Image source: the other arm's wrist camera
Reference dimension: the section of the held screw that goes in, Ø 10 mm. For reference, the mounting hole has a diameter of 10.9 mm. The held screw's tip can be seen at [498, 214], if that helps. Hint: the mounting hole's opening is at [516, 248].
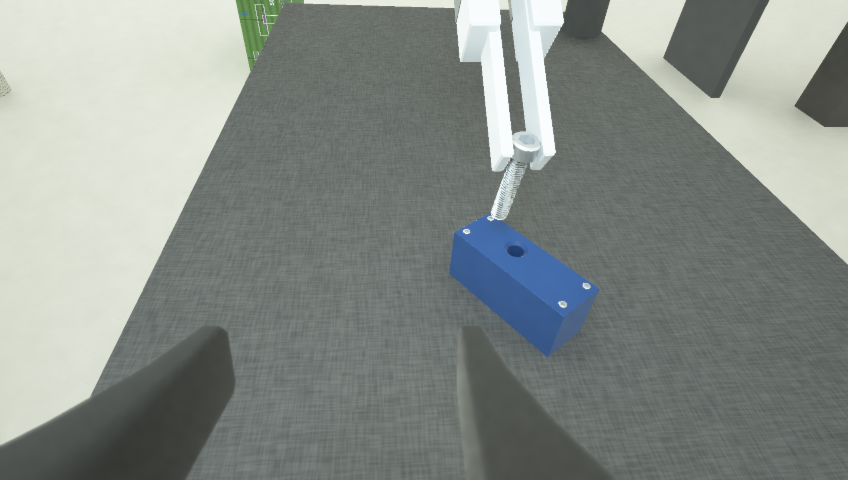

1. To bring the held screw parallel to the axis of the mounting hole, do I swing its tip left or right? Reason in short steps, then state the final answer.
Tip at [498, 214]
50 mm back along its center line: [524, 147]
If it were straight, that would be at [514, 139]
The difference has a component of 11.7 px right
At about 1.96 px/mm, that's 11.7 / 1.96 = 6.0 mm
Its top leans asin(6.0 / 50) = 7° that way, so its tip points left
Final answer: right
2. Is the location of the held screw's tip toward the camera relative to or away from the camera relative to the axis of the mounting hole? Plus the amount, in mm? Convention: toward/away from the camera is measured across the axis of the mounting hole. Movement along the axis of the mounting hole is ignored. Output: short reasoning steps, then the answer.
Tip at [498, 214], mounting hole at [516, 248]
Gap along the axis ≈ 21.5 mm
Pushed straight in, it lands at [493, 241]
Its miss has a component of 2.3 px away from the camera
Scale that way ≈ 1.06 px/mm
Offset = 2.3 / 1.06 = 2.2 mm
Final answer: away, 2.2 mm
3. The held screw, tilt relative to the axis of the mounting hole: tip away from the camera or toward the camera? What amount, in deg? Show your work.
If it were straight, the held screw would be seen about 52° from end-on
It's seen about 47° from end-on
Its top leans 52 - 47 = 5° toward the camera, so its tip points away from the camera
Final answer: away, 5 degrees
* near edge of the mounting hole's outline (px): [515, 254]
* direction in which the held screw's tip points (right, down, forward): [-0.13, 0.64, 0.76]
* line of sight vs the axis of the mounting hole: 49 degrees
